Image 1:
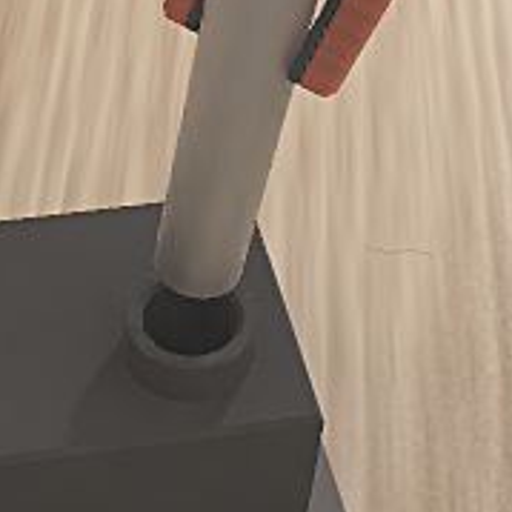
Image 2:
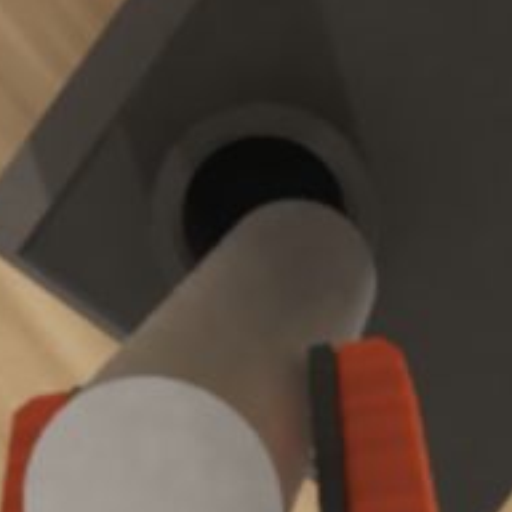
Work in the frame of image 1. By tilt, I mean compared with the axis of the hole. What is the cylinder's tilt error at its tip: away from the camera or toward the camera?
The tip is off by 4° away from the camera.

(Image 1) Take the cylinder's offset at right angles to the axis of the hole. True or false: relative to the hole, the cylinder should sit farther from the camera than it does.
False

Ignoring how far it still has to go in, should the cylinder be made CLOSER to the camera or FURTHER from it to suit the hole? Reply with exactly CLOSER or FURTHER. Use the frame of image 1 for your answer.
CLOSER

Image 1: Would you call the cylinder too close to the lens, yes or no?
No

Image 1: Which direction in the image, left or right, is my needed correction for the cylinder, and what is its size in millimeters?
Left, 1 mm

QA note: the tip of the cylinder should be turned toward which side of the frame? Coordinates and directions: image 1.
Right
